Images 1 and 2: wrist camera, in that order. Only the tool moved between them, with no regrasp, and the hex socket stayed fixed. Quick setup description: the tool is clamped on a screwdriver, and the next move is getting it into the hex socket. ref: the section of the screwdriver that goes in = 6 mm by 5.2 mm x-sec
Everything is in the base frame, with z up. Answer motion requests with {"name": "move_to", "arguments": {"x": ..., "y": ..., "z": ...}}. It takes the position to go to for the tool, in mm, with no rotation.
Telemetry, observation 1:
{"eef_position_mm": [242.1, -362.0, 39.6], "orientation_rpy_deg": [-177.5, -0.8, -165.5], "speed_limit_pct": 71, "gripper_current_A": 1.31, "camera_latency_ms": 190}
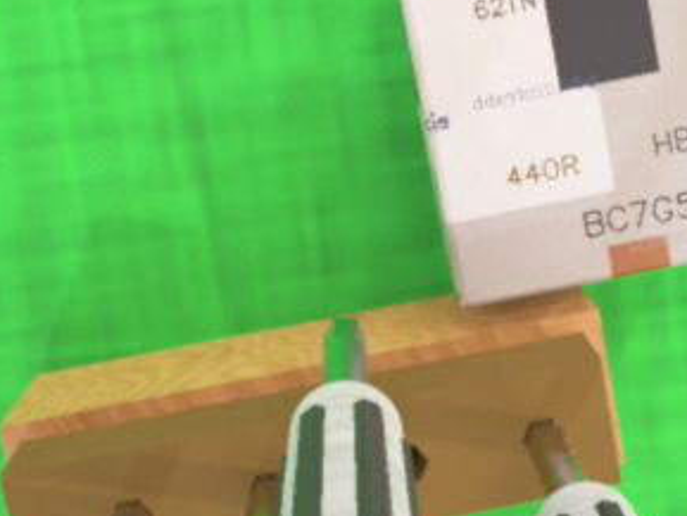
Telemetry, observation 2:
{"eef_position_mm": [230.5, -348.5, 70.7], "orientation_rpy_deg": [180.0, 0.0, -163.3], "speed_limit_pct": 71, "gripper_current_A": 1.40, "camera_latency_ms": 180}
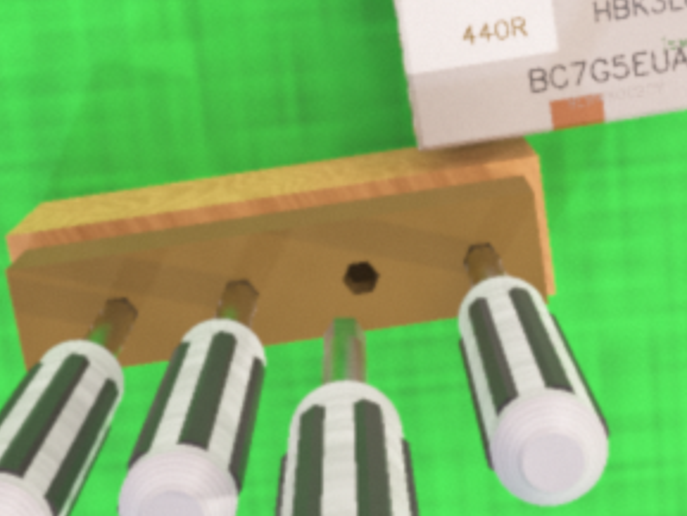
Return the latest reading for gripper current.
1.40 A

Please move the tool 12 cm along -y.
{"name": "move_to", "arguments": {"x": 230.5, "y": -468.5, "z": 70.7}}

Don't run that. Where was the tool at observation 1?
[242.1, -362.0, 39.6]
